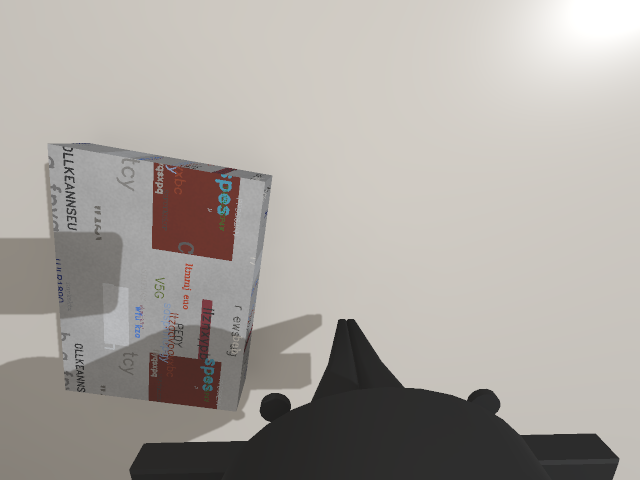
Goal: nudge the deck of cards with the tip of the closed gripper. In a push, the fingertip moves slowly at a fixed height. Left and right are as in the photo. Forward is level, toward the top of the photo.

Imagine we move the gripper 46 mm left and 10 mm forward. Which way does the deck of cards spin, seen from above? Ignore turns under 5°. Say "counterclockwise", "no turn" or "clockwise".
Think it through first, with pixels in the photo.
The push goes from (346, 324) to (210, 300).
In the photo, it goes mostly left.
The center of mass is at (166, 285). Projected to the push's height, it's at (162, 289).
The push's line passes through the center of mass.
Pushing left, through the center of mass, slides it with almost no turn.
Answer: no turn
